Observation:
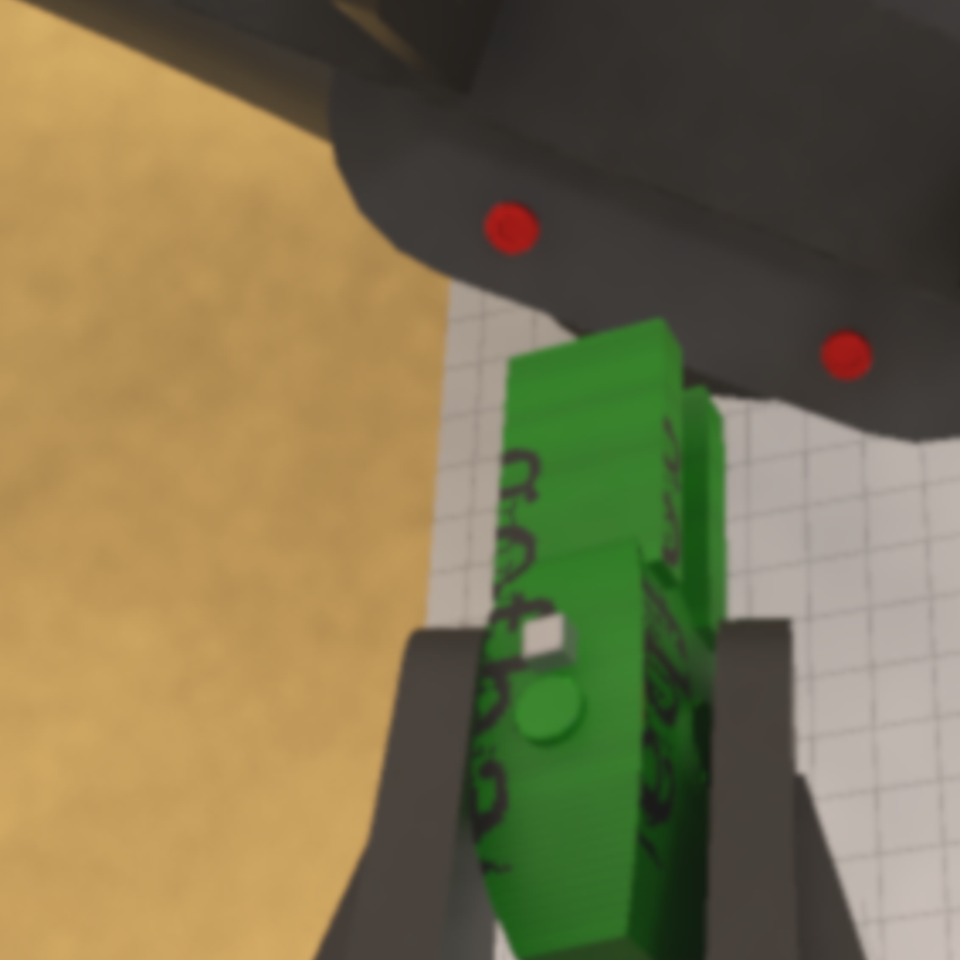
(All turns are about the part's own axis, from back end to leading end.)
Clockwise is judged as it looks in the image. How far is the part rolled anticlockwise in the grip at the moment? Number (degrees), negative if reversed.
+18
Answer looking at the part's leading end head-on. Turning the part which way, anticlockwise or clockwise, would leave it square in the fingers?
anticlockwise
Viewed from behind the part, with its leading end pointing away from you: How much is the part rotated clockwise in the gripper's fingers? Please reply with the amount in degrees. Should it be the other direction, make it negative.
-18
